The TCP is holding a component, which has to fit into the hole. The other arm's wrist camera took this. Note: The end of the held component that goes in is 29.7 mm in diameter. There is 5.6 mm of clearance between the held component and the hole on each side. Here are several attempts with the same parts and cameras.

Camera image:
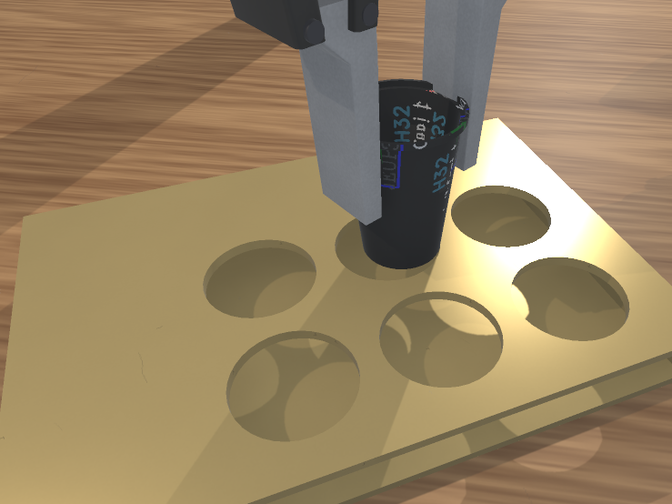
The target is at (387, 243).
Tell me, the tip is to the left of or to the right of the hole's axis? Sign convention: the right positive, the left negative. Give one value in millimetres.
5.4
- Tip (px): (401, 242)

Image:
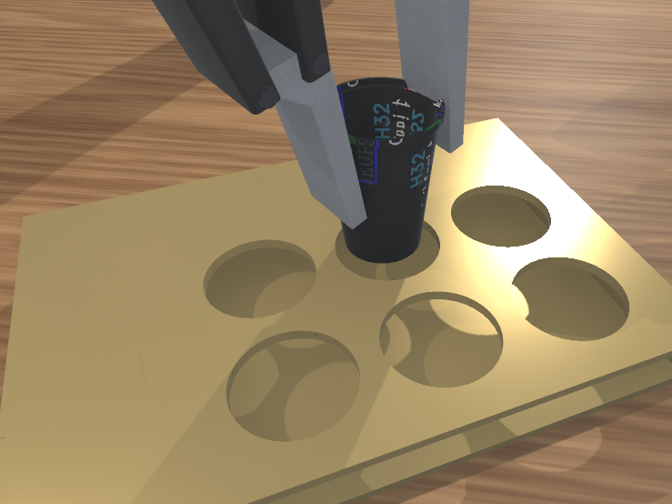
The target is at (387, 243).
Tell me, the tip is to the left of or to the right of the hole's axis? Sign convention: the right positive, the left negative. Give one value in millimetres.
-1.9
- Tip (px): (382, 237)

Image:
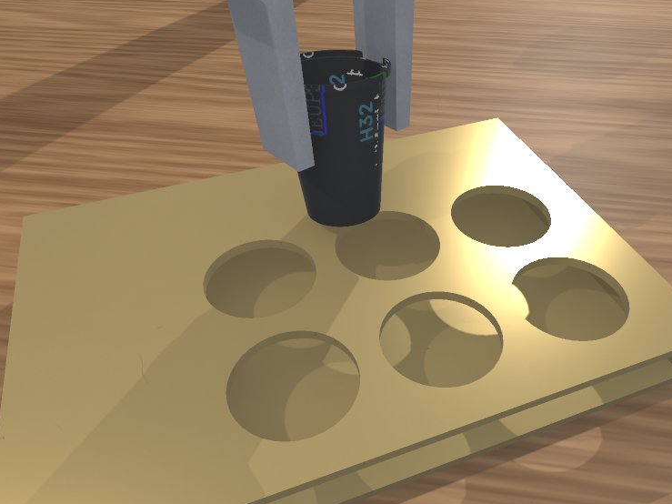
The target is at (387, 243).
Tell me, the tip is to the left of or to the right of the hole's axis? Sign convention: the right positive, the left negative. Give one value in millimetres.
-16.5
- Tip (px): (344, 207)

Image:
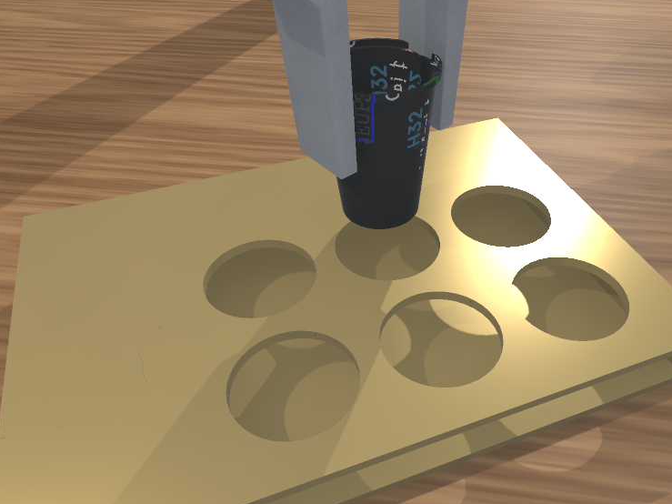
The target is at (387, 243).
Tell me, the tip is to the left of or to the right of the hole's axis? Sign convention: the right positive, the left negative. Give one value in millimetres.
-2.4
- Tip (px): (380, 205)

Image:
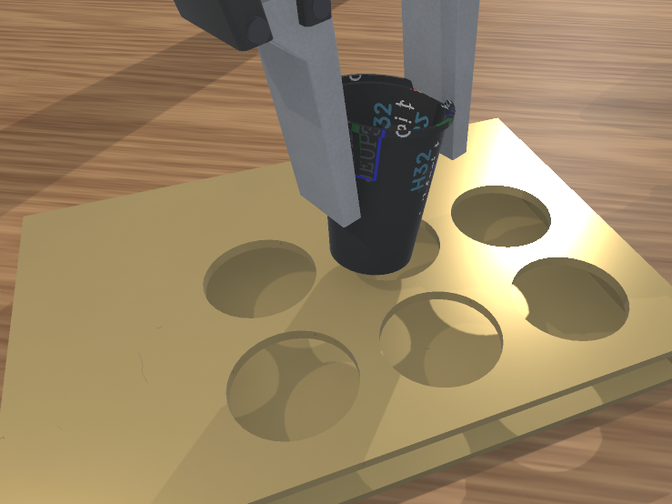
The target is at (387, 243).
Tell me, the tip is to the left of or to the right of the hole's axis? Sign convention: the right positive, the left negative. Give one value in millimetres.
-6.2
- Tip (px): (371, 249)

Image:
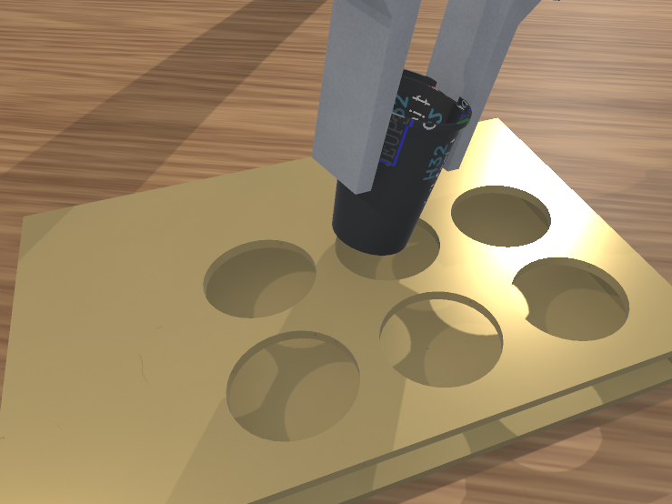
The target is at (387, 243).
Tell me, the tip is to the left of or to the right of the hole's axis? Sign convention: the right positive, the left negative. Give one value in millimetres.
-6.5
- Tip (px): (370, 230)

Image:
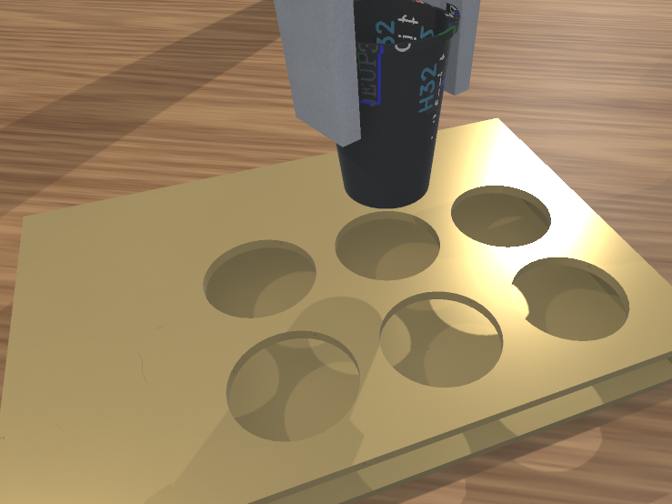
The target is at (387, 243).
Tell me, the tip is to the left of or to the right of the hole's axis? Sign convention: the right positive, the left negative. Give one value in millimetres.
0.0
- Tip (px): (386, 182)

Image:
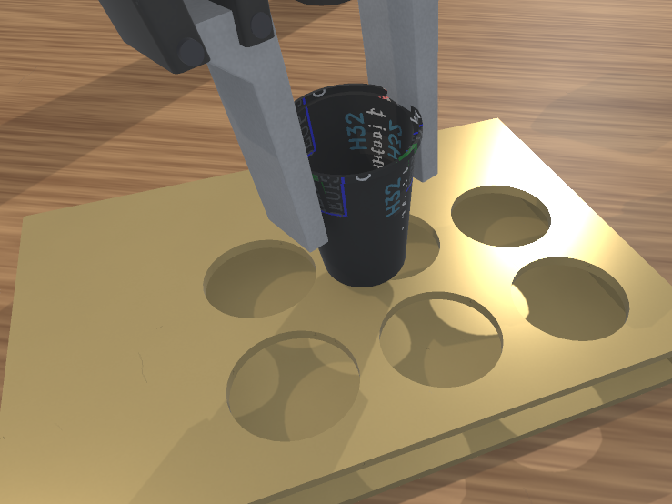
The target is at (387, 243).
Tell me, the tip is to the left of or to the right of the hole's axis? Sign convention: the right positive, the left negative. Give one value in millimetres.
-8.7
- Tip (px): (364, 254)
